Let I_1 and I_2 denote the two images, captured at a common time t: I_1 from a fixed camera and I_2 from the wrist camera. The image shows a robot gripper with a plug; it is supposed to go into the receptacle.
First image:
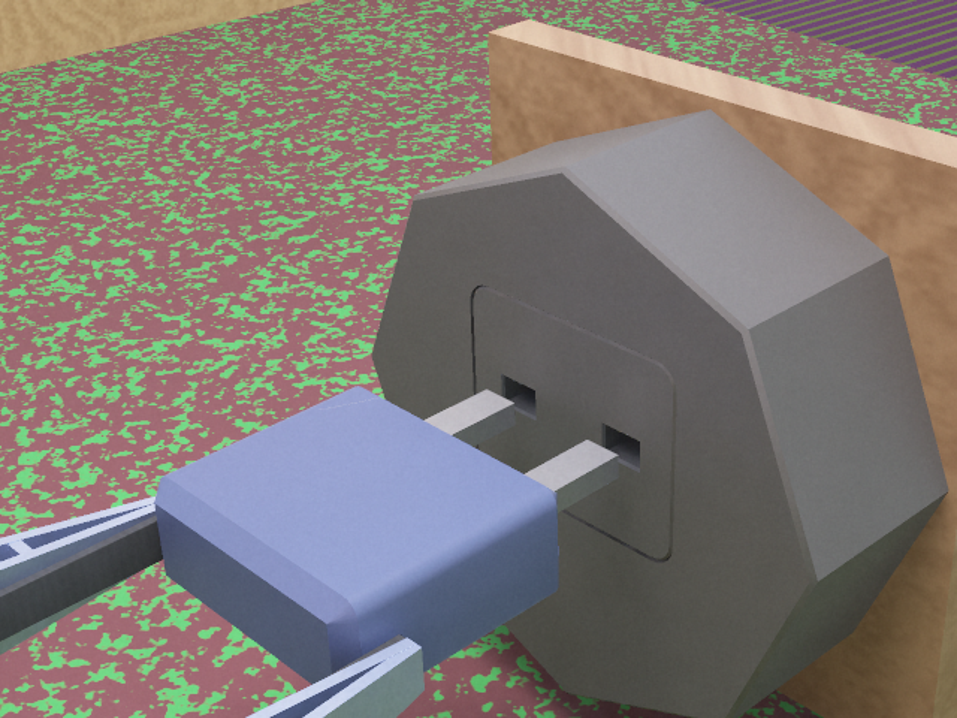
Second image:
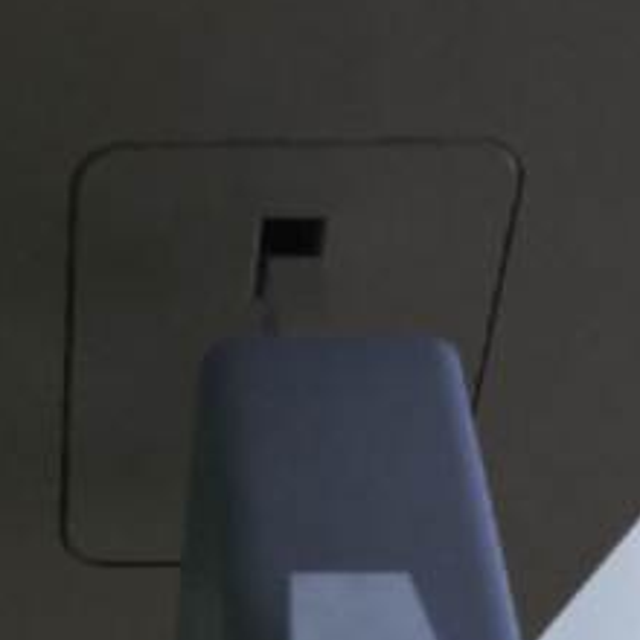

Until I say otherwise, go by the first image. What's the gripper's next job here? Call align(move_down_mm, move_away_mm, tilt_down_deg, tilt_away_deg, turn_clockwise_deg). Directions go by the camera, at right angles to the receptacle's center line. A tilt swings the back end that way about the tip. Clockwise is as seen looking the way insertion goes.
align(-0.1, 0.1, 0, 0, 0)
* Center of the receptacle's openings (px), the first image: (568, 421)
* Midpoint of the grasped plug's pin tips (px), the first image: (552, 430)
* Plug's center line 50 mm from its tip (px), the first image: (291, 570)
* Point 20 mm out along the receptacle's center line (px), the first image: (473, 471)
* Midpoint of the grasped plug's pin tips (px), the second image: (276, 400)
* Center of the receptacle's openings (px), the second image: (273, 372)
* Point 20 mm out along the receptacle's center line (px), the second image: (296, 533)
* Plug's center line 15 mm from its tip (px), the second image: (292, 522)
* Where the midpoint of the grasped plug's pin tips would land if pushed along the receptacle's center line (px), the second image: (272, 373)
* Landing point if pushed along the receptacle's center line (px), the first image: (568, 422)
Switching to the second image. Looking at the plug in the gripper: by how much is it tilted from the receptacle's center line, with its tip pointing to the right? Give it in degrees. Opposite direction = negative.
1
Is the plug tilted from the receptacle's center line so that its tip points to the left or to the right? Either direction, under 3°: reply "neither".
neither
